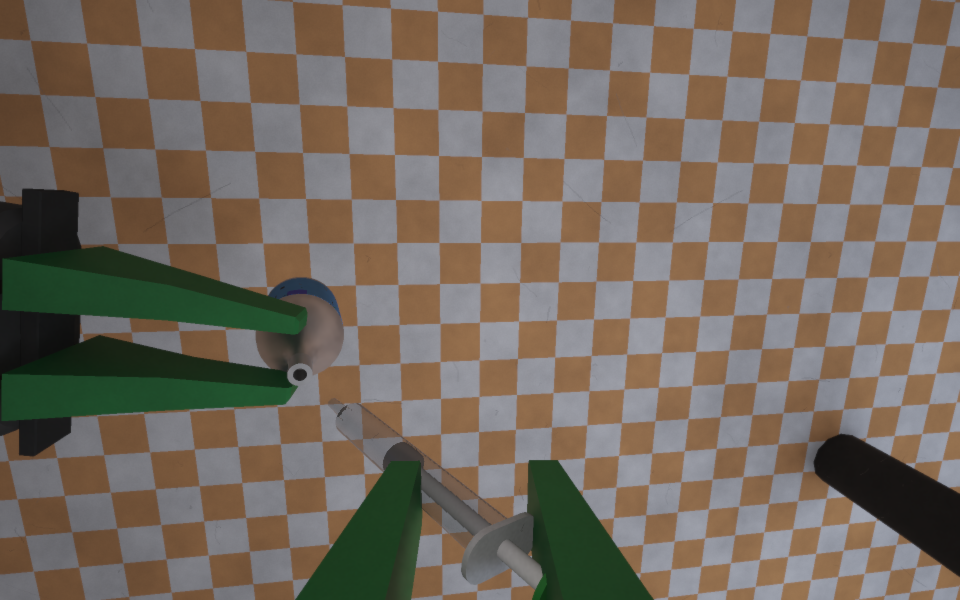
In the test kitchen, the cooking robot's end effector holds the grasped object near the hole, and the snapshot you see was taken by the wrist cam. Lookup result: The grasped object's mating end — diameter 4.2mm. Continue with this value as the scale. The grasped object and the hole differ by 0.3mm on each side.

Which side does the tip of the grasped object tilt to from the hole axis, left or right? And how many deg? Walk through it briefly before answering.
Tip at (332, 402)
50 mm back along its center line: (412, 470)
If it were straight, that would be at (343, 487)
The difference has a component of 71.6 px right
At about 3.96 px/mm, that's 71.6 / 3.96 = 18.1 mm
Its rear end leans asin(18.1 / 50) = 21° that way, so its tip points left
Final answer: Left, 21°
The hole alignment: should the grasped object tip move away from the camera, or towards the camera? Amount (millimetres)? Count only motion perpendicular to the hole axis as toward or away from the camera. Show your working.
Tip at (332, 402), hole at (300, 374)
Gap along the axis ≈ 16.6 mm
Pushed straight in, it lands at (330, 384)
Its miss has a component of 12.5 px away from the camera
Scale that way ≈ 2.5 px/mm
Offset = 12.5 / 2.5 = 5.0 mm
Final answer: Towards, 5.0 mm
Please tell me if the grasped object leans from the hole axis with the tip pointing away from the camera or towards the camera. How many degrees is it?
Towards, 1°
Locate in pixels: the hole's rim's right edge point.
(307, 374)
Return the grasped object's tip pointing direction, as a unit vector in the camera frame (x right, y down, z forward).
[-0.66, -0.21, 0.73]
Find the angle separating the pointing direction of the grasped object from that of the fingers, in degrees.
41°
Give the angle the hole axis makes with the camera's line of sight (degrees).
21°
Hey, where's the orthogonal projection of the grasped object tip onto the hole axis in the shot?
(299, 392)
